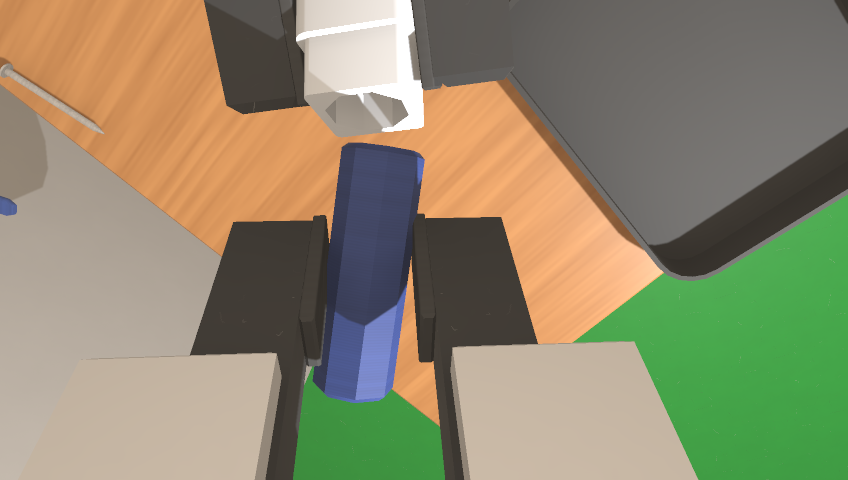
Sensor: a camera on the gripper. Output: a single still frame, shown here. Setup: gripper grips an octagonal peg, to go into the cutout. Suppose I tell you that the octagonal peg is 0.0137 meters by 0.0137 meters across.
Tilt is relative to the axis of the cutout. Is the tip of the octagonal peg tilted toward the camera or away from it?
toward
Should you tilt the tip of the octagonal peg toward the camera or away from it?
away
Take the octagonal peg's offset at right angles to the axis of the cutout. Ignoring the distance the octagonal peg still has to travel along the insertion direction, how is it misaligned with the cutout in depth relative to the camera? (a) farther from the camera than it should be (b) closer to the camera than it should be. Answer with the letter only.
b
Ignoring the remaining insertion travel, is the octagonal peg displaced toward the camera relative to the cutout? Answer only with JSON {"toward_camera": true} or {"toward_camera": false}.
{"toward_camera": true}
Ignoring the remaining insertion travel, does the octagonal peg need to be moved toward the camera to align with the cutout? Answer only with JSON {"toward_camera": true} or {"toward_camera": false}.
{"toward_camera": false}
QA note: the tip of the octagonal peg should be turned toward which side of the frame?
Left
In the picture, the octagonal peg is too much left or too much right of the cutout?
Too much right
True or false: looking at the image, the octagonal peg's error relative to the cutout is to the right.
True
